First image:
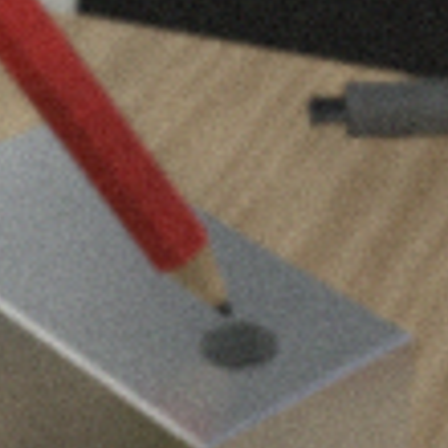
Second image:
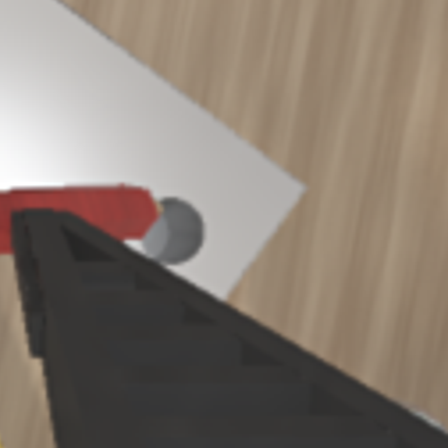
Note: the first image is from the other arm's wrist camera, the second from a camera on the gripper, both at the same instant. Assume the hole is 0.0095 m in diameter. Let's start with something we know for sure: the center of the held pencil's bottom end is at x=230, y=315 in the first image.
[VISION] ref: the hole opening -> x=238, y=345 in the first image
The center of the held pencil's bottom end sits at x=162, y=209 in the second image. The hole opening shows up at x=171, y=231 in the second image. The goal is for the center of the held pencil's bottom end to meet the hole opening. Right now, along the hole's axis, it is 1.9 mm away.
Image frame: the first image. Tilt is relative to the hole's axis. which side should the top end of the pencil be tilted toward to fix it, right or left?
right
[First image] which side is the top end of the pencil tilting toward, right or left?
left
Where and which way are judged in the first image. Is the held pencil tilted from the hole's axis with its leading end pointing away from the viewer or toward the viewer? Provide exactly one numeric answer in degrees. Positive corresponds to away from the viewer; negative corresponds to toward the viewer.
-4
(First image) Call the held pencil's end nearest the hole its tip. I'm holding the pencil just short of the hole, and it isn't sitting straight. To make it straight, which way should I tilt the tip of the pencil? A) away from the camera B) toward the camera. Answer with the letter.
A
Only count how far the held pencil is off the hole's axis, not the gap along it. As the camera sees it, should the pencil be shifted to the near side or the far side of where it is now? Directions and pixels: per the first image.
the near side
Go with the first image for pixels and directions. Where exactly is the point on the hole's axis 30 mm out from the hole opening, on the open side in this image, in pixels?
x=233, y=112
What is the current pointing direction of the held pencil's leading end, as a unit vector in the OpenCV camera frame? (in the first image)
[0.53, 0.69, 0.49]
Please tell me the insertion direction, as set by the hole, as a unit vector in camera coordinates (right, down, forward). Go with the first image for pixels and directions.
[0.01, 0.78, 0.63]
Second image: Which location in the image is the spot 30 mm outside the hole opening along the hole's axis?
x=210, y=229
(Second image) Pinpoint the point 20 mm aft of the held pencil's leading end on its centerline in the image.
x=100, y=213
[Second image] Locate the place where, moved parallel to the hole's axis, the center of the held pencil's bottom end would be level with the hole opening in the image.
x=160, y=209
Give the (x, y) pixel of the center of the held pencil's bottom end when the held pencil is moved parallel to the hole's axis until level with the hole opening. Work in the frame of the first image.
x=230, y=329
